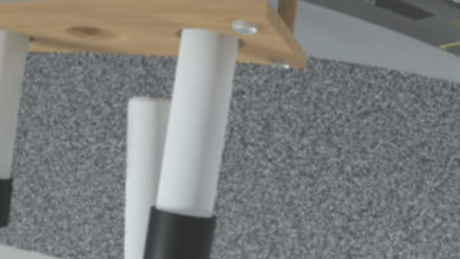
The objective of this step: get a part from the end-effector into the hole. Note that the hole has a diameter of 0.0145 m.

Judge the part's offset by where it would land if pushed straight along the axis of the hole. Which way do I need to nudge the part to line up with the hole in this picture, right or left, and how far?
Left, 17.2 mm
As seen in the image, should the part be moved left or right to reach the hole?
Left
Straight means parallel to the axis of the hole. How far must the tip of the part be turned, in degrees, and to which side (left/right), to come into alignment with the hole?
7 degrees, right
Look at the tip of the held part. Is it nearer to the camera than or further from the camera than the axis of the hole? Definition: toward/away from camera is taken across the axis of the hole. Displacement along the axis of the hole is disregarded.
further
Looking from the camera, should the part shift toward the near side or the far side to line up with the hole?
Near side
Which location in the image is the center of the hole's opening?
[97, 34]
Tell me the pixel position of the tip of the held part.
[150, 98]
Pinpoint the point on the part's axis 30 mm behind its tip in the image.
[147, 199]
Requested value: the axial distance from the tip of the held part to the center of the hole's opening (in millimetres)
12.5 mm
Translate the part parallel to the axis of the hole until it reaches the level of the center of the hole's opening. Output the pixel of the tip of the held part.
[157, 57]
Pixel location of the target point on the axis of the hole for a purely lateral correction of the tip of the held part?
[89, 81]
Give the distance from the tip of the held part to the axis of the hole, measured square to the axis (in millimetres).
27.1 mm
